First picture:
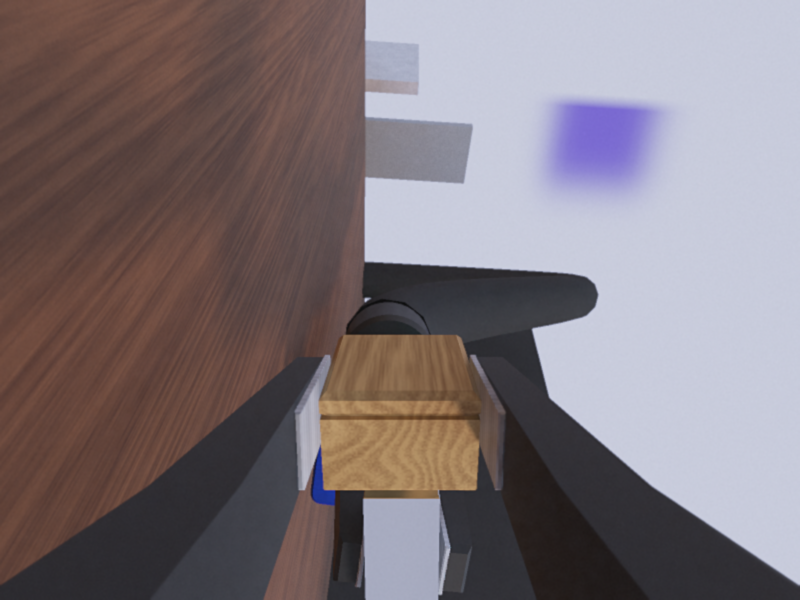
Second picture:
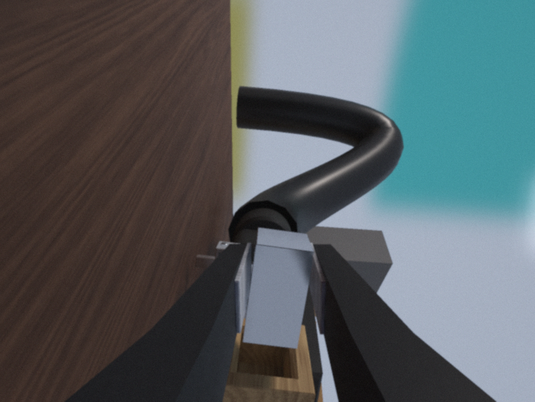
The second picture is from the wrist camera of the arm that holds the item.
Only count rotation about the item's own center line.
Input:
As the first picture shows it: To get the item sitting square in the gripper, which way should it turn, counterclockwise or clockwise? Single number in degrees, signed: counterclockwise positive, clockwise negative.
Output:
2.3
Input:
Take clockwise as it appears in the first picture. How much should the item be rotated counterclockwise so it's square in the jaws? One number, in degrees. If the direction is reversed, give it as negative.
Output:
2.3
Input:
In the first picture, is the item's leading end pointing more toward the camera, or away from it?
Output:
Toward
